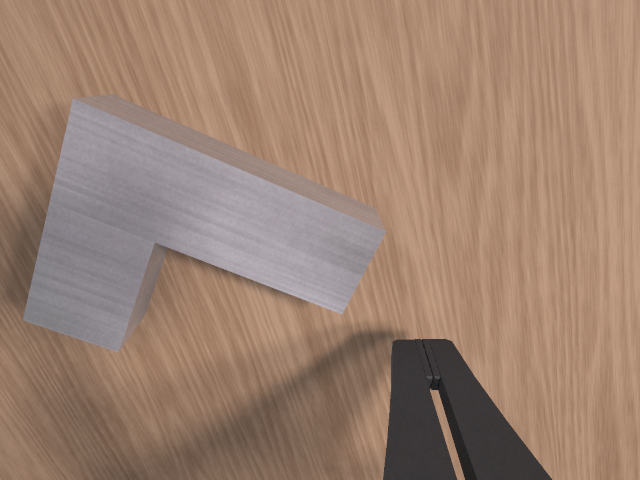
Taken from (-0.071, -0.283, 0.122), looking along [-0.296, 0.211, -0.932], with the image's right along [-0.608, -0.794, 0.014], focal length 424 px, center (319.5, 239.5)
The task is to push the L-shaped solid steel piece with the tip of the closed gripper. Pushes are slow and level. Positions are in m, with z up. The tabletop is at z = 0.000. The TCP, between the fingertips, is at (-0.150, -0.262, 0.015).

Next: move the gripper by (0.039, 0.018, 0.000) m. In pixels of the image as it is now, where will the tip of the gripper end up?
(290, 285)

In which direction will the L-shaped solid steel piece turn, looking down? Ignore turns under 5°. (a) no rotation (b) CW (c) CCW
a

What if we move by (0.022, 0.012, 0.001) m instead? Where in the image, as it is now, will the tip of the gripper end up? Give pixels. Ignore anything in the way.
(345, 318)

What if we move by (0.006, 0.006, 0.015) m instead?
(401, 374)

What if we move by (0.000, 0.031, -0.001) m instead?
(336, 393)
